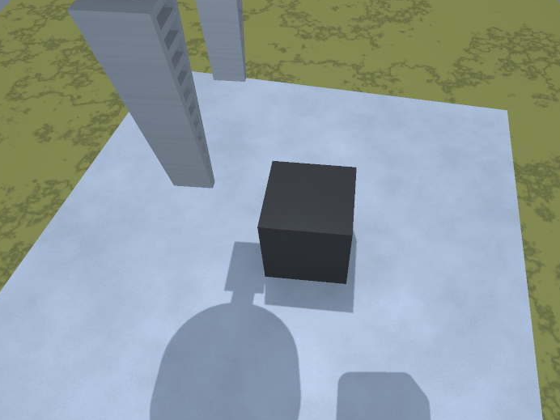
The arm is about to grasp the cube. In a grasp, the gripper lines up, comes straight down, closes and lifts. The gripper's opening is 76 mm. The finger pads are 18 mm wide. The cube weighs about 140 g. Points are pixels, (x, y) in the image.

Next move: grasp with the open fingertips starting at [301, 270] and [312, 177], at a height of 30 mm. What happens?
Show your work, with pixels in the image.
Way in: clear.
The fingers overlap it by 24 mm from their tips.
Width at the pads: 53 mm
Once gripped, the pads press on it head-on.
Weight: about 140 g
Center of mass: [309, 223], 2 mm horizontally from the middle of where it's gripped
The pads can hold that.
Answer: It's held firmly, and lifts cleanly.
